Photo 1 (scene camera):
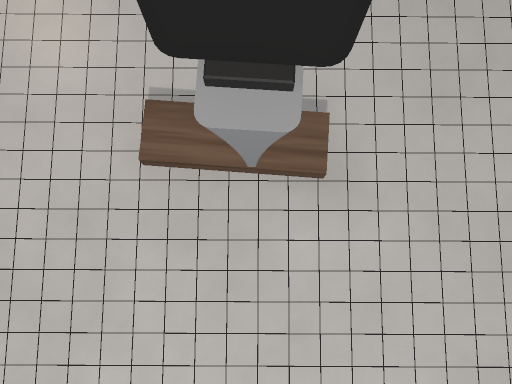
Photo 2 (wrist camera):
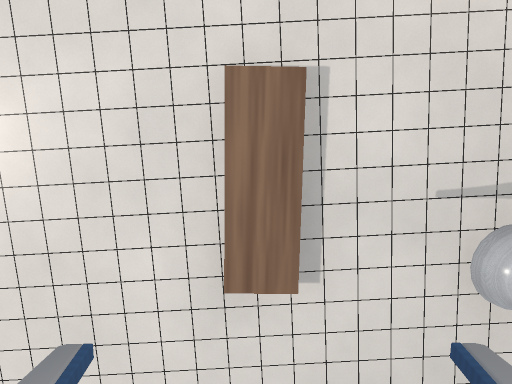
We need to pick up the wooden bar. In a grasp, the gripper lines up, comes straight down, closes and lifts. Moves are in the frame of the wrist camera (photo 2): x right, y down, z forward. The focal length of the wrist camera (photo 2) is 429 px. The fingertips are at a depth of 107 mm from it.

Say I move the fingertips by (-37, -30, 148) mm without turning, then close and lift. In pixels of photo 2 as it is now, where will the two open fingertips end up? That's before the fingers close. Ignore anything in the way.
(125, 207) and (275, 208)

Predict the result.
A finger hits the wooden bar on the way in.
